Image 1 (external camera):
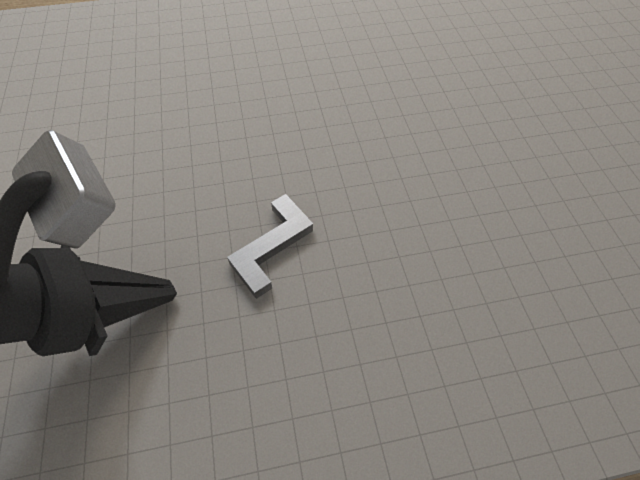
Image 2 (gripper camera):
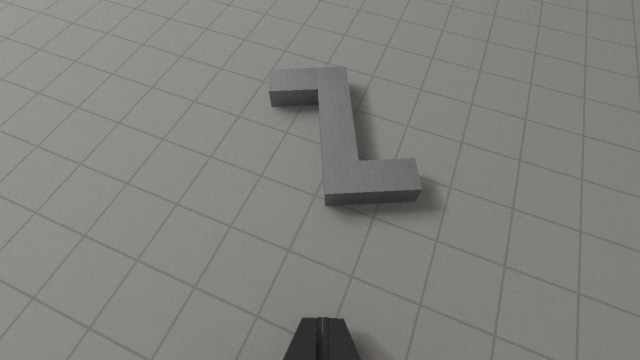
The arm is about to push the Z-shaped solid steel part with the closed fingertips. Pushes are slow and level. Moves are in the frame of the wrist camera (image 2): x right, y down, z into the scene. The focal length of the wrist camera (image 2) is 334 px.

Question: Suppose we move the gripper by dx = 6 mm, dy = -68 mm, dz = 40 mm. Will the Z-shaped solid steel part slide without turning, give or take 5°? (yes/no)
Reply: yes

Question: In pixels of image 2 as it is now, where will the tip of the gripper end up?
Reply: [334, 156]
